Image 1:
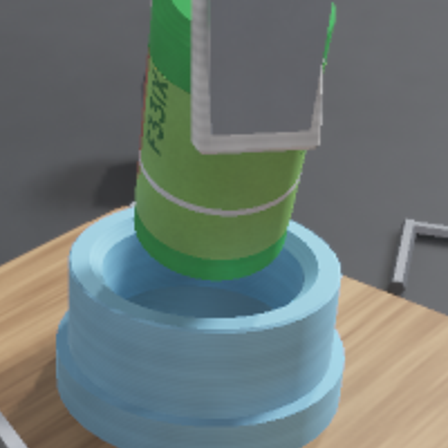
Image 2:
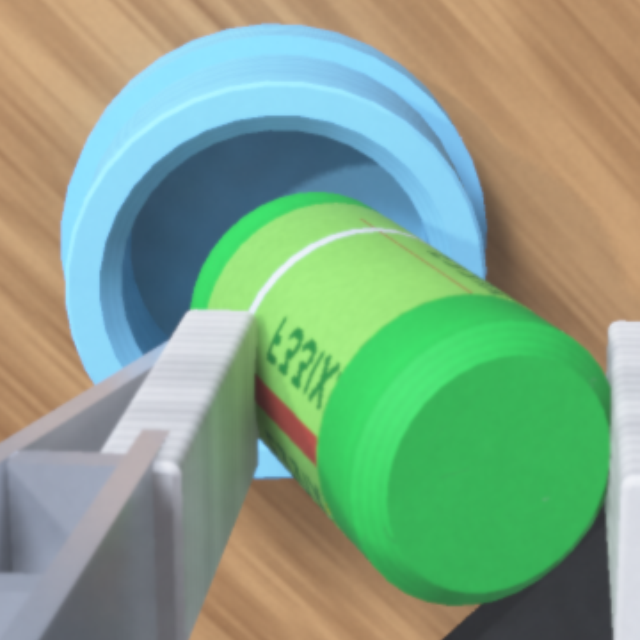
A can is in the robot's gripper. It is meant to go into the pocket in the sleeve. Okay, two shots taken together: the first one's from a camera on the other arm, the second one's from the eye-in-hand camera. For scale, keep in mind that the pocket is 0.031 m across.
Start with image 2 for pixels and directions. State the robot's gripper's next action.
Swing the can's back end 19° left, pivoting on its leading end. Then guide it straight in.
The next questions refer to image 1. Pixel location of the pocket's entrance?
(202, 258)
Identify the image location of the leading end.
(208, 232)
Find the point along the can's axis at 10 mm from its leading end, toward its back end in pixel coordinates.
(215, 185)
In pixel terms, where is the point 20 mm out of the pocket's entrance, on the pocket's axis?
(209, 139)
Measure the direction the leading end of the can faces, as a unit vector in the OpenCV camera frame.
[0.02, 0.69, 0.72]
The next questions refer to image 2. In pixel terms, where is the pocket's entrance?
(279, 286)
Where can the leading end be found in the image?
(298, 300)
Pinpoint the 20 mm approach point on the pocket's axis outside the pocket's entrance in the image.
(282, 358)
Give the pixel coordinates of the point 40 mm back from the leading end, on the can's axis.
(482, 457)
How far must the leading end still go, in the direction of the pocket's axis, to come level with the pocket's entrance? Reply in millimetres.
5.4 mm
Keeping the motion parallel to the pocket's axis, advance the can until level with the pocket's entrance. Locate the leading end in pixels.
(296, 283)
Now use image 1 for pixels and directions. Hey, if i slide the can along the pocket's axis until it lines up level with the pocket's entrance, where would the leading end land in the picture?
(206, 263)
